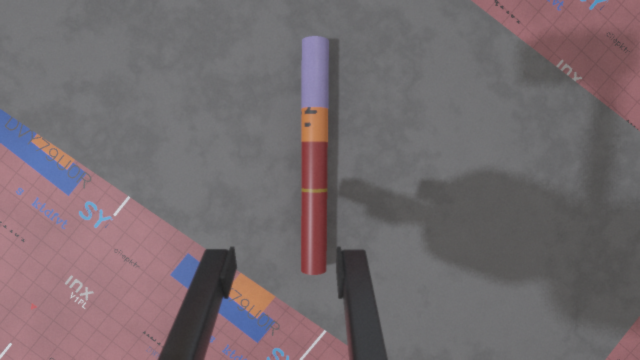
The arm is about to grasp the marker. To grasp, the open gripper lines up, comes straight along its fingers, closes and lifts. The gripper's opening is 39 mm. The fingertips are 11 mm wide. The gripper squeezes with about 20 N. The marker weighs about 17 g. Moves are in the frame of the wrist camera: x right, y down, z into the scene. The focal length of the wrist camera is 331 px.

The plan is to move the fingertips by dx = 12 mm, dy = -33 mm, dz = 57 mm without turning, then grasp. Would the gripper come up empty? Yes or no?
Yes
